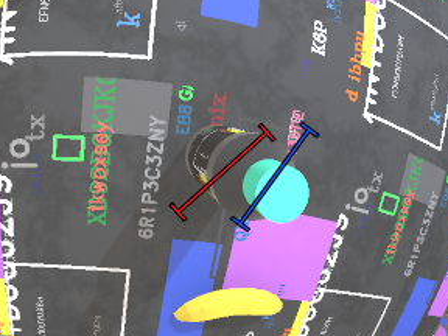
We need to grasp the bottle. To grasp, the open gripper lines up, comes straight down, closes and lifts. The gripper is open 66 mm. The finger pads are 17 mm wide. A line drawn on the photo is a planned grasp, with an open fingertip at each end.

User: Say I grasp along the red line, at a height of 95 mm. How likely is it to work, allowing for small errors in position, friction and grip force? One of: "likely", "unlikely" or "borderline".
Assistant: unlikely
